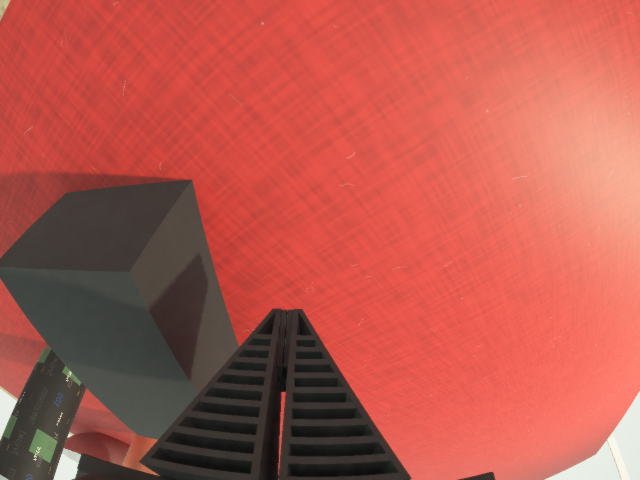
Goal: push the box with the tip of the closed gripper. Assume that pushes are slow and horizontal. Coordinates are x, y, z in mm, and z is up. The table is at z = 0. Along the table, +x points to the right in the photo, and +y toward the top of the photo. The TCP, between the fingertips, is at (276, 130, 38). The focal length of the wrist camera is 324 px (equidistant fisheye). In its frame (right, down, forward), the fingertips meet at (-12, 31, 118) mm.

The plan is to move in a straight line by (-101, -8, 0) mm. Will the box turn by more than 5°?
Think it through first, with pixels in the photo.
The push goes from (288, 323) to (83, 320).
In the photo, it goes mostly left.
The center of mass is at (150, 343). Projected to the push's height, it's at (144, 358).
The push's line passes above the center of mass.
Pushing left, above the center of mass, turns it counterclockwise.
Answer: Yes
